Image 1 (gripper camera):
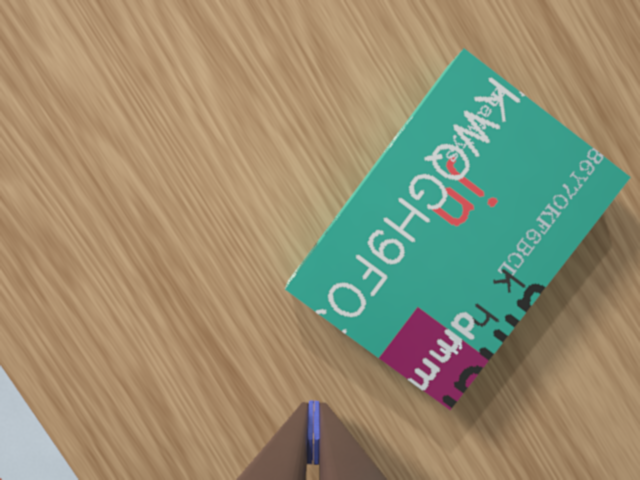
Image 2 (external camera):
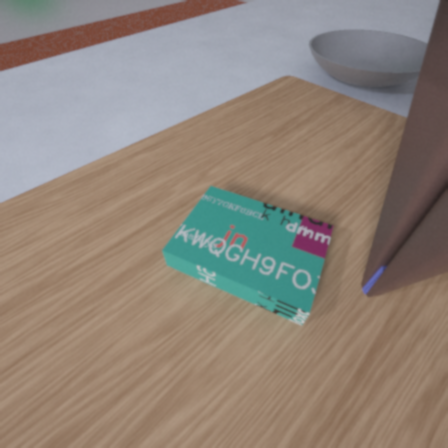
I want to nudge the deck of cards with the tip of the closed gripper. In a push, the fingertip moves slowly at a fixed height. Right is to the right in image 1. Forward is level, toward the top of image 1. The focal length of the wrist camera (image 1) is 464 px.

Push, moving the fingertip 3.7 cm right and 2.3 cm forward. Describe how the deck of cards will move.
It slides, and turns counterclockwise by about 15° (seen from above).

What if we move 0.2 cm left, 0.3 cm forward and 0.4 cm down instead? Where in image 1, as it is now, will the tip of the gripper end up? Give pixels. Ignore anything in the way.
(308, 397)
